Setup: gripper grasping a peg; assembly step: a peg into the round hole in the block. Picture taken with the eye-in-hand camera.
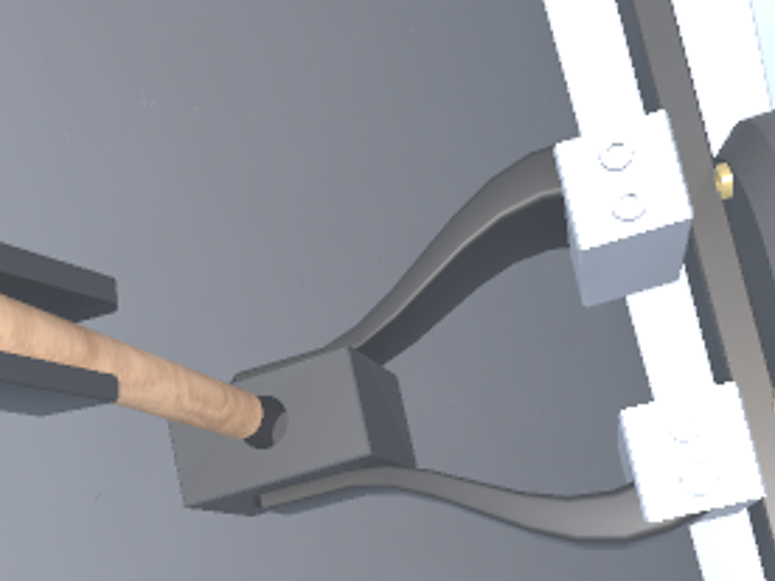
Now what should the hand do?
It's lined up and straight, so push it straight in.

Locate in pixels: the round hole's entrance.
(262, 422)

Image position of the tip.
(240, 414)

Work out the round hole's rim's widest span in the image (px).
55 px

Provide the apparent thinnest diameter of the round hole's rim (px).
49 px

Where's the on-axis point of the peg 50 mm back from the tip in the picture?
(29, 343)

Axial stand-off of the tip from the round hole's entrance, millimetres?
8 mm

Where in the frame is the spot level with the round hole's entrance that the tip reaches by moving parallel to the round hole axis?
(262, 422)
